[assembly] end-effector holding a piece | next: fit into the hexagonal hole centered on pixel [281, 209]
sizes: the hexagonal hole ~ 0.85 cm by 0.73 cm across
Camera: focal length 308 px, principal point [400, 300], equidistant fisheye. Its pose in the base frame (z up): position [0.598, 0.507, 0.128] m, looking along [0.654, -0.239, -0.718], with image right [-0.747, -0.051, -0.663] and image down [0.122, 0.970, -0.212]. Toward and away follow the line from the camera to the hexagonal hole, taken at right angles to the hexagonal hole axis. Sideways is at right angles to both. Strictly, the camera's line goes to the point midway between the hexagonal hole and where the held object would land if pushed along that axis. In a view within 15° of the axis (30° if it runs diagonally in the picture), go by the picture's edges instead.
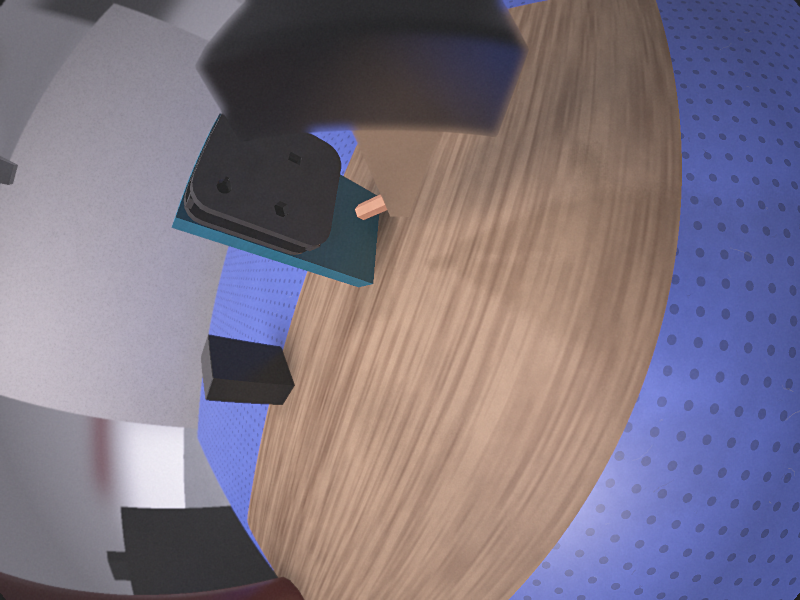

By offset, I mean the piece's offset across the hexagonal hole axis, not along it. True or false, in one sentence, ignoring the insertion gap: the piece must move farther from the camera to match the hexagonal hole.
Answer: False, it must not move farther from the camera.
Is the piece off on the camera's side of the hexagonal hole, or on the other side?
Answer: the other side
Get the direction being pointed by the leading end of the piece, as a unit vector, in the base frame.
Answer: [1.00, 0.01, 0.02]
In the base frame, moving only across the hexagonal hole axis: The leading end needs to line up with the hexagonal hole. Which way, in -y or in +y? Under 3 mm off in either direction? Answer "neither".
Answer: neither
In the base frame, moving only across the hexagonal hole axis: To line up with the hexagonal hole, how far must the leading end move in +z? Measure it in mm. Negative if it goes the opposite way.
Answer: 28.3
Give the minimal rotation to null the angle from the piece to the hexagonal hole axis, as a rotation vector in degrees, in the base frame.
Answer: [0, 1, 0]
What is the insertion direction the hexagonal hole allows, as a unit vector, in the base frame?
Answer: [1.00, 0.00, 0.00]
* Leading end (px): [360, 212]
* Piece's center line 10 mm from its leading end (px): [375, 205]
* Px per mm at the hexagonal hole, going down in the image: 2.1
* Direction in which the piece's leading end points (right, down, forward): [-0.76, 0.12, 0.64]
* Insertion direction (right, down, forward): [-0.75, 0.12, 0.65]
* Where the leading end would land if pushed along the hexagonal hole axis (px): [330, 227]
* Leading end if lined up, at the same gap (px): [308, 189]
